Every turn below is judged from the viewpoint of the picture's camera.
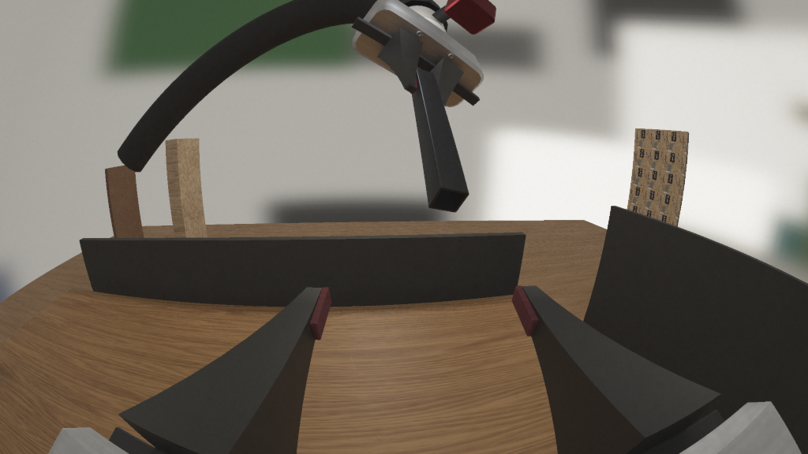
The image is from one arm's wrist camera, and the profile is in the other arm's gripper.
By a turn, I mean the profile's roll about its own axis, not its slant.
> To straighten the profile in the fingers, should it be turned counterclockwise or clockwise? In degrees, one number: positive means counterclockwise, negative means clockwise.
-17.8
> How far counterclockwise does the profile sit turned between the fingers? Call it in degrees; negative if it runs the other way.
17.8
